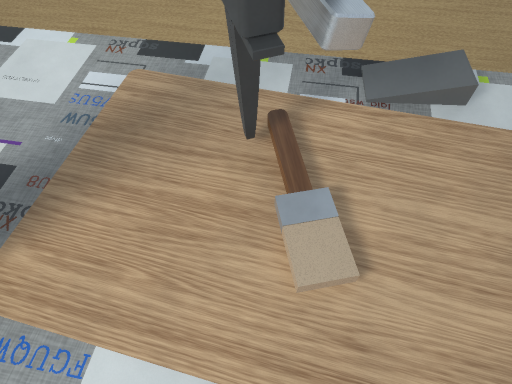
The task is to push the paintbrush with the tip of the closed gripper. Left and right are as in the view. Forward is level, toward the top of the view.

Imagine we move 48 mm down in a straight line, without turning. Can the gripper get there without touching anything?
No.
